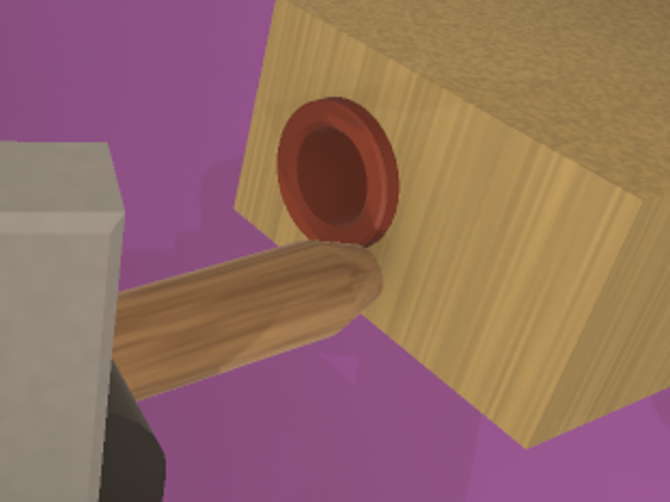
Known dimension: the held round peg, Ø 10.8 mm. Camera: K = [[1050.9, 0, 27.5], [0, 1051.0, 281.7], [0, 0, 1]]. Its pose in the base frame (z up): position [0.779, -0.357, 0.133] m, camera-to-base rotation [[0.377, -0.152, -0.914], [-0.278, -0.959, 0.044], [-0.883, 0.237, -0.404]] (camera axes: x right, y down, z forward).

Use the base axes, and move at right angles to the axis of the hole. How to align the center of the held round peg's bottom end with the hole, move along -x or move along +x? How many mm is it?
2.2 mm -x
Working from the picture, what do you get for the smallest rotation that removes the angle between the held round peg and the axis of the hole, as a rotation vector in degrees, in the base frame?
[0, 0, 0]
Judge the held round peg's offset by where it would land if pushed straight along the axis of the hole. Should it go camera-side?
No.
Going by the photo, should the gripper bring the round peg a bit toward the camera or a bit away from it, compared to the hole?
A bit away from the camera, 2.4 mm.
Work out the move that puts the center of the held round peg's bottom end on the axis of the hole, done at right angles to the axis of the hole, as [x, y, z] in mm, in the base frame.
[-2.2, 11.4, 0.0]
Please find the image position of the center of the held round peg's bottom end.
[359, 274]
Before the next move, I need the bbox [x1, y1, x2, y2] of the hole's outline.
[292, 128, 362, 227]
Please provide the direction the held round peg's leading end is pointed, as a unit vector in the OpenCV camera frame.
[0.88, -0.24, 0.40]
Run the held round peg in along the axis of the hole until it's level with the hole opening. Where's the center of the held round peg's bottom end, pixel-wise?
[368, 271]
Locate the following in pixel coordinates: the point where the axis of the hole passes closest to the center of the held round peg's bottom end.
[317, 180]
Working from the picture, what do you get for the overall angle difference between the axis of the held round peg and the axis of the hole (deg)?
0.0
